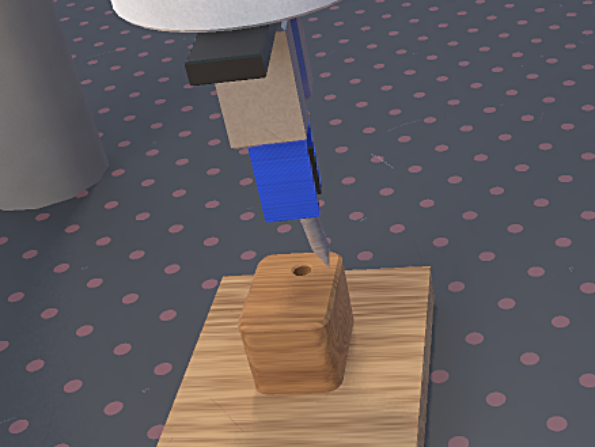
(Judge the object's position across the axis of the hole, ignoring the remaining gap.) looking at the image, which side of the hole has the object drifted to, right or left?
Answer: right

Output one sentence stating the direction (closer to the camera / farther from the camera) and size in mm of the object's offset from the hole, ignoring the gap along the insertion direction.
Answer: The object is 10.7 mm closer to the camera.

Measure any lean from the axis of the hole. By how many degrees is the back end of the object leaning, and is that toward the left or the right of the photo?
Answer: 9°, toward the left.

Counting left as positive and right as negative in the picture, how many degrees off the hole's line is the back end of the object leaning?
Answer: 9°
